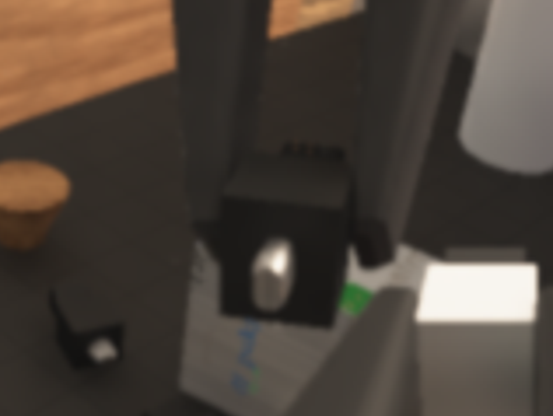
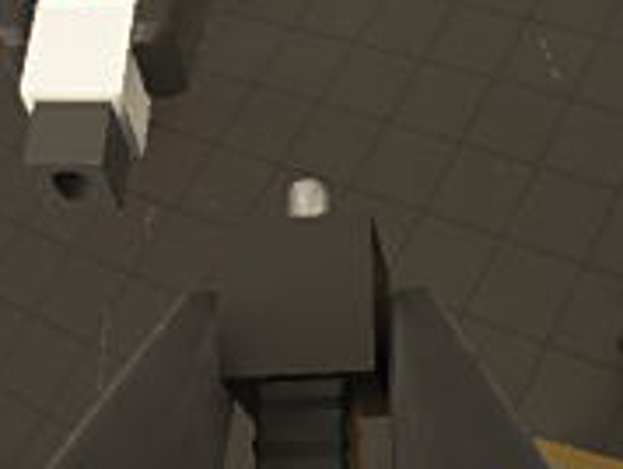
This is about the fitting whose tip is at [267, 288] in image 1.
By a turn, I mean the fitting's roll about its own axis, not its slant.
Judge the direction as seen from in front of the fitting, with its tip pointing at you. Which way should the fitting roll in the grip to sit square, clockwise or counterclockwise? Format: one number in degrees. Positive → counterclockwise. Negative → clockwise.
8
